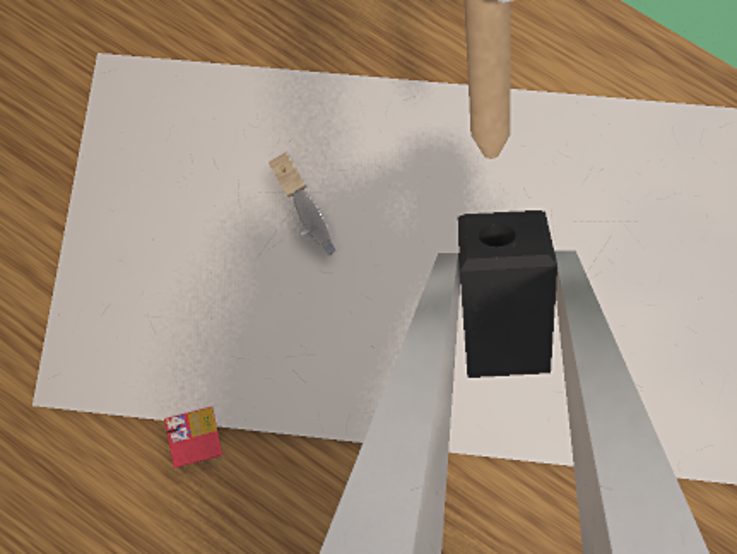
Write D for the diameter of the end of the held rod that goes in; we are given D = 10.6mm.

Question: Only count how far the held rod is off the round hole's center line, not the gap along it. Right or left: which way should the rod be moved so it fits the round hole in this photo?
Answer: right
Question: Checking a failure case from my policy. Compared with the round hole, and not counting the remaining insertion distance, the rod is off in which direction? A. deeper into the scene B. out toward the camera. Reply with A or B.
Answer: A
